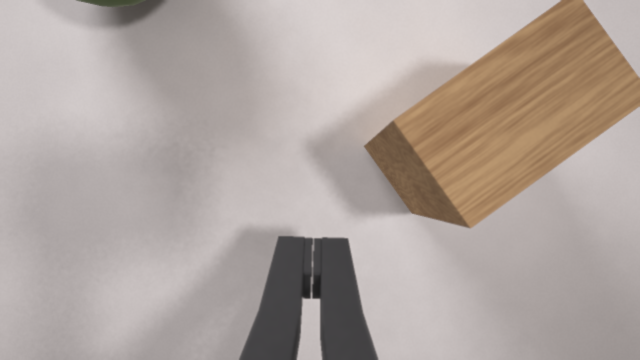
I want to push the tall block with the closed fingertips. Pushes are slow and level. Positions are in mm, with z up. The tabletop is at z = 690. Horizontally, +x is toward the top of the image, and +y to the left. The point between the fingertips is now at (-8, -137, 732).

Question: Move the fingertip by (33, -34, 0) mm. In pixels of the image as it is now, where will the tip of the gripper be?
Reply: (426, 138)

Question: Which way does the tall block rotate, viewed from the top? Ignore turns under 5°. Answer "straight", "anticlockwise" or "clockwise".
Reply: clockwise
